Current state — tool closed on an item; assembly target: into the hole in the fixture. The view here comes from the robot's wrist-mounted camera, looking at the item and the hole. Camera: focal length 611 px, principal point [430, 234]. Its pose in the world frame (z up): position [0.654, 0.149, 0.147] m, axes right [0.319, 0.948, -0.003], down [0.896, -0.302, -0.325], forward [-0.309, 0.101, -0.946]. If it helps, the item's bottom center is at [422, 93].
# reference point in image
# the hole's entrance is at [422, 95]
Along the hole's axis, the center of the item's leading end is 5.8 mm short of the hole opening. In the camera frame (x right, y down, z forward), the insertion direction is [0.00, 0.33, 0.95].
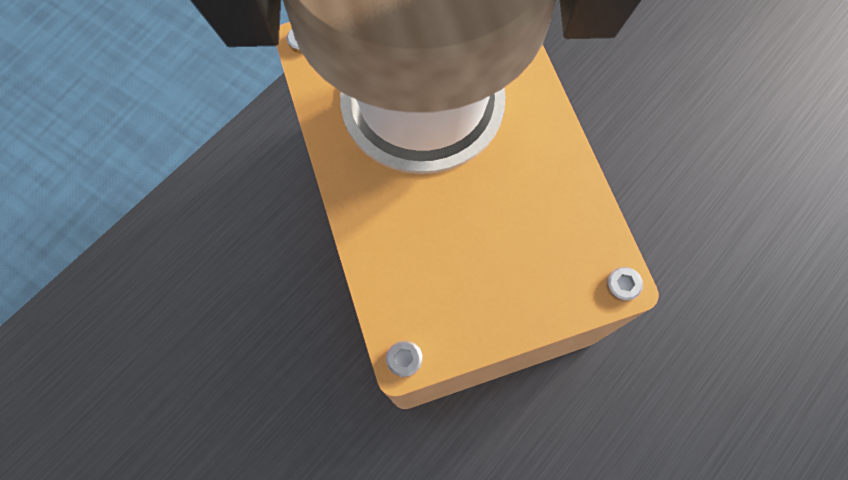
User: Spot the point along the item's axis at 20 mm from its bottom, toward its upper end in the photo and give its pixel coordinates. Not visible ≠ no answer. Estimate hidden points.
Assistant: [420, 19]
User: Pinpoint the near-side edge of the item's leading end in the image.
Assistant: [424, 150]
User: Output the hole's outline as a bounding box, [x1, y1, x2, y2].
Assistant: [351, 35, 494, 161]
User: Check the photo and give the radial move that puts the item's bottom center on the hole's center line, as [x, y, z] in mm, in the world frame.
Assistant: [-2.9, 0.9, 0.0]
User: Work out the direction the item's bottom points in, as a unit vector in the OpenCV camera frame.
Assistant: [0.00, 0.36, 0.93]
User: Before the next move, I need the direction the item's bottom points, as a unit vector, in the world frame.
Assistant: [0.04, -0.01, -1.00]
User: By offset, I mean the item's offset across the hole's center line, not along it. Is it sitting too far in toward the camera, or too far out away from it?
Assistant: Too far in toward the camera
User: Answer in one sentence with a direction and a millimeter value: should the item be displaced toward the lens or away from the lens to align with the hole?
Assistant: It should be displaced 3 mm away from the lens.
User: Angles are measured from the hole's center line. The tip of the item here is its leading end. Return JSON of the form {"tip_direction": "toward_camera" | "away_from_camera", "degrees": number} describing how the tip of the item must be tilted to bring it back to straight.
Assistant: {"tip_direction": "away_from_camera", "degrees": 2.2}
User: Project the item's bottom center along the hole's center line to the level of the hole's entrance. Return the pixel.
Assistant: [423, 109]
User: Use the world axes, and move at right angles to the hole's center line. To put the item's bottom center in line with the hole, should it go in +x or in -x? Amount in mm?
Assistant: -x, 3 mm
